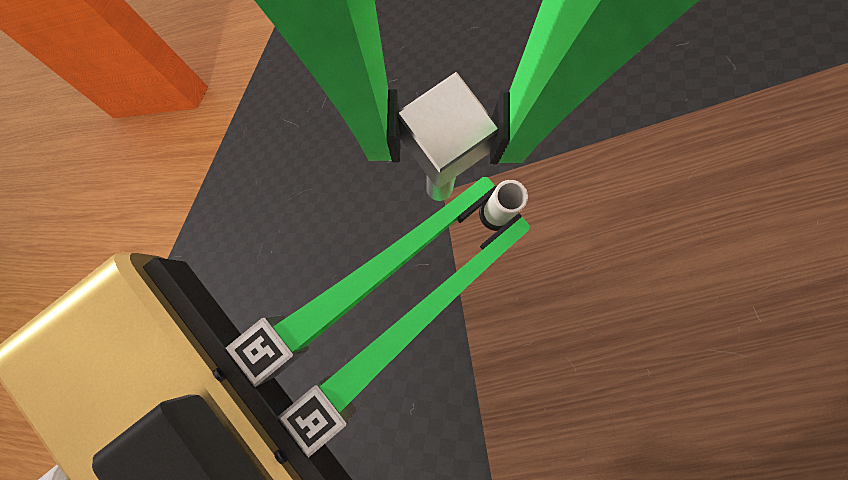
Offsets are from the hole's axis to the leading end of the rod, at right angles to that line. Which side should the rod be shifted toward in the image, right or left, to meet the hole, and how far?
Right, 24.4 mm

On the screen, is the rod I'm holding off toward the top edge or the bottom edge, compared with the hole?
top
